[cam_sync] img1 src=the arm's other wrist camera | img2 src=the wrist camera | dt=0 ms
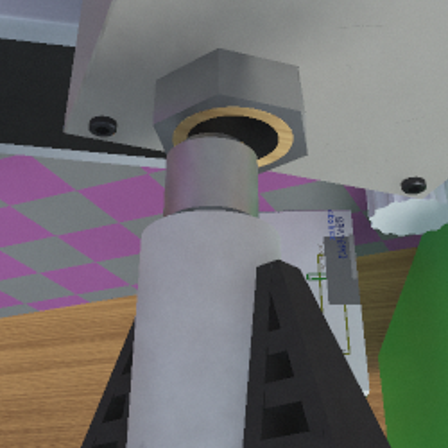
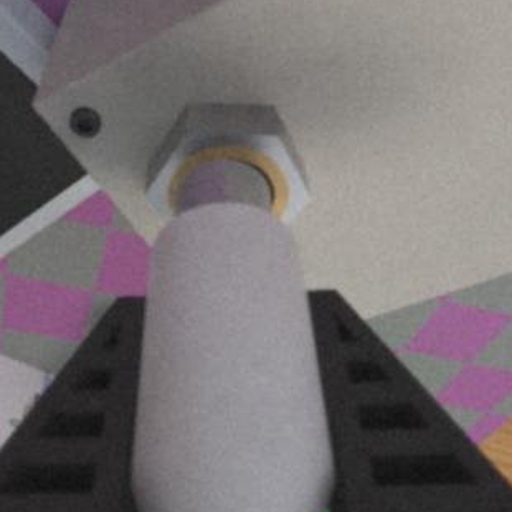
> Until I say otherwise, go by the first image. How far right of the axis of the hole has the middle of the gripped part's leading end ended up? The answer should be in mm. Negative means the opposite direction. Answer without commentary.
-3.0
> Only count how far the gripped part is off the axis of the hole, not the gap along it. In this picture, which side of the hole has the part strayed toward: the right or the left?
It has strayed toward the left.
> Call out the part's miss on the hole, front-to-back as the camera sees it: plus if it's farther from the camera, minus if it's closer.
-2.0 mm
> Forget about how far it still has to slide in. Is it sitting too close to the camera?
Yes
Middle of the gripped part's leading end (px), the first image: (211, 149)
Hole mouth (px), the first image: (232, 140)
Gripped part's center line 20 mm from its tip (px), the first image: (210, 285)
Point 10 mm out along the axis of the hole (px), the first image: (233, 202)
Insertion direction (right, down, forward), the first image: [0.00, -0.81, 0.58]
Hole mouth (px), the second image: (228, 197)
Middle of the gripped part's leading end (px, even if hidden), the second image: (222, 190)
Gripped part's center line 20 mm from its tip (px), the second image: (226, 297)
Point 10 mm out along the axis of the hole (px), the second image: (230, 244)
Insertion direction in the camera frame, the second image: [0.00, -0.73, 0.68]
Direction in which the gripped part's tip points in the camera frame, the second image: [0.00, -0.73, 0.68]
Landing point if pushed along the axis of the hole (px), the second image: (222, 178)
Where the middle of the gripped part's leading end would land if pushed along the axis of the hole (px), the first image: (212, 133)
